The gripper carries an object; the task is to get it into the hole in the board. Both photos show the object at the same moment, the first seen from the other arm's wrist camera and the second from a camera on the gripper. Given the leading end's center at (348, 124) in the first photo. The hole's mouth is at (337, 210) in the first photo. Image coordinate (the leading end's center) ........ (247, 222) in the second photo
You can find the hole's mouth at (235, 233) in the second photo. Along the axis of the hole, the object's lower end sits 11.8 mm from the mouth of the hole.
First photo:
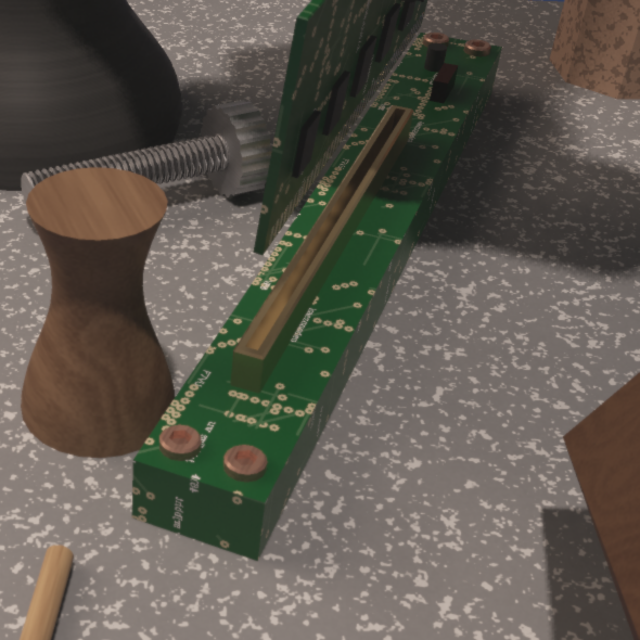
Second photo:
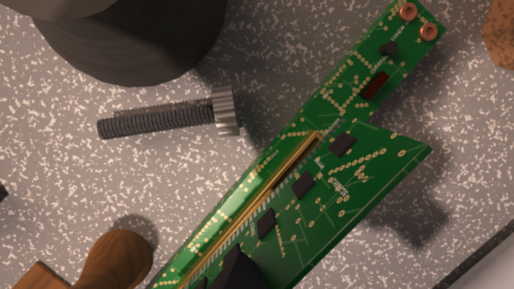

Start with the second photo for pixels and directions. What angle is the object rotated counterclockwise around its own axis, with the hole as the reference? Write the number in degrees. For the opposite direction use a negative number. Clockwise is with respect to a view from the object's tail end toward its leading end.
-1
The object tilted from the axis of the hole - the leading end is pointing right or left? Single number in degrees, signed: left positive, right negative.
2
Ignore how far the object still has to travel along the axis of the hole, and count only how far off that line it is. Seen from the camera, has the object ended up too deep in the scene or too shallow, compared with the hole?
Too shallow
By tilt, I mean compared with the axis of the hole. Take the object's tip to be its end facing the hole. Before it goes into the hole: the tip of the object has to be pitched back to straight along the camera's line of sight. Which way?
Away from the lens
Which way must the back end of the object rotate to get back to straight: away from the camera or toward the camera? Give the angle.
Toward the camera, 5°
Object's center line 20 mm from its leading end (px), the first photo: (373, 18)
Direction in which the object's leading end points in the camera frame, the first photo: [-0.07, 0.71, 0.70]
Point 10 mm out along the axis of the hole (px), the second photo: (233, 246)
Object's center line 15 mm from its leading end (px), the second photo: (248, 249)
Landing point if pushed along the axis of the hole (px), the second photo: (247, 208)
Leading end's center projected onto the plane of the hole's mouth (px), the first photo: (340, 182)
